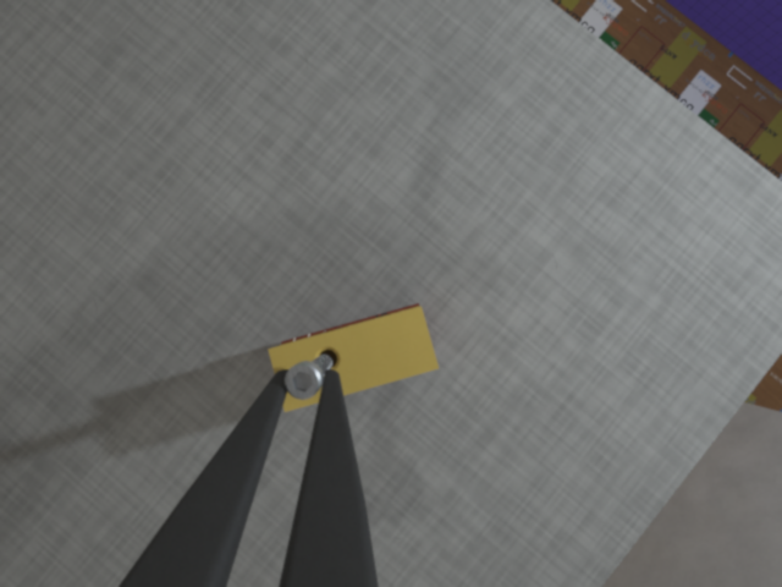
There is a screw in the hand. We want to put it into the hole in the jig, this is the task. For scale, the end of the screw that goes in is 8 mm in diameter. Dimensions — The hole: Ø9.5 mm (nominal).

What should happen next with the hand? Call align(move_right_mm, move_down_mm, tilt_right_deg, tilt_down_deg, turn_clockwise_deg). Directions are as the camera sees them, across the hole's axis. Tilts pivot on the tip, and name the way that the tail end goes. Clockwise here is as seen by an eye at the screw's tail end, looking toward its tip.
align(0.0, -0.4, 0, 0, 0)
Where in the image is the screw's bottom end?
x=324, y=363
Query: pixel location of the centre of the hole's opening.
x=327, y=359
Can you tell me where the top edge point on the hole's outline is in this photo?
x=327, y=349
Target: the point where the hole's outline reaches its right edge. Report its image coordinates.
x=337, y=359
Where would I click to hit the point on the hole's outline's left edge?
x=317, y=359
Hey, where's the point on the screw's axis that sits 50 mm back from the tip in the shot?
x=302, y=381
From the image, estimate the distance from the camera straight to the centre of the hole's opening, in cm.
21.8 cm
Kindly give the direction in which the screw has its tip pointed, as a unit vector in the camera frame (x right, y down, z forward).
[0.00, 0.05, 1.00]
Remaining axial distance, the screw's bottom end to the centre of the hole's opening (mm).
Can't tell exactly when looking along the axis: probably 0 to 22 mm. A side view would help.
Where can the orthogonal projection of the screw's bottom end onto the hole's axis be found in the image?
x=323, y=362
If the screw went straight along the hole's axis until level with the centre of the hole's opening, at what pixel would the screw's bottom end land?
x=327, y=360
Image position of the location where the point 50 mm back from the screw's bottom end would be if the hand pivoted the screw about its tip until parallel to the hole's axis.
x=302, y=381
